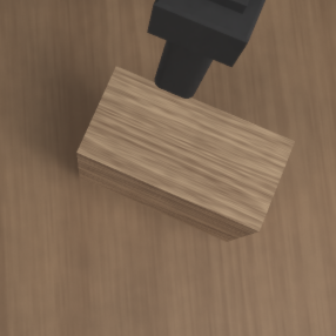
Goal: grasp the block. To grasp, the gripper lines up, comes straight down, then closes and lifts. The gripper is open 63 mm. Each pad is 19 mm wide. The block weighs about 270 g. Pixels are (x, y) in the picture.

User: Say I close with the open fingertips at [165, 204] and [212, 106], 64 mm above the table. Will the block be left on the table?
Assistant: Yes.
